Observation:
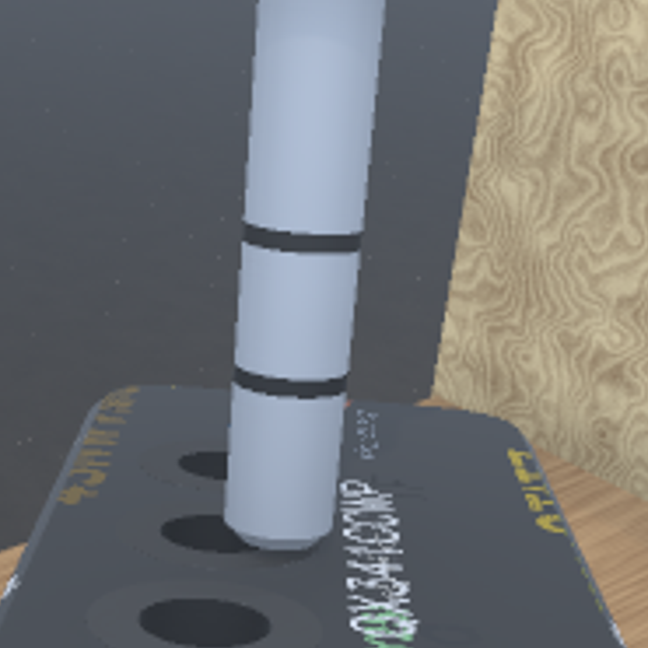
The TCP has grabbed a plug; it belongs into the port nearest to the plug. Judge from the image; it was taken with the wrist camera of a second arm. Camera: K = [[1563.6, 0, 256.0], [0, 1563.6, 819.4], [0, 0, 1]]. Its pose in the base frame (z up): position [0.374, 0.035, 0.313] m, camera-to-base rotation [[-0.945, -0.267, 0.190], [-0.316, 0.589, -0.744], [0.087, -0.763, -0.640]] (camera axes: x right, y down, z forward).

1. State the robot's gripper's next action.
Move the plug 3.5 mm left and 1.9 mm away from the camera. Then guide it straight in.
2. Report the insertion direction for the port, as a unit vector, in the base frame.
[-0.07, 0.18, -0.98]
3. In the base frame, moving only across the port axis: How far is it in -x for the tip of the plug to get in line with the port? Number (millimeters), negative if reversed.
-3.9
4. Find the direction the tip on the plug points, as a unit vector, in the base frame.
[-0.07, 0.18, -0.98]
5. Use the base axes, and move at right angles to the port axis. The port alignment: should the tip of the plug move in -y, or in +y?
-y
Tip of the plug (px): (277, 537)
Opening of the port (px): (218, 533)
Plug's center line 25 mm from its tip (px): (316, 69)
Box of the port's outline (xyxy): [160, 515, 275, 553]
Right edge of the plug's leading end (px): (314, 540)
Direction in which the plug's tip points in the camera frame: [-0.07, 0.87, 0.48]
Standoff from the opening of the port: 0.7 mm
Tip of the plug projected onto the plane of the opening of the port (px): (276, 549)
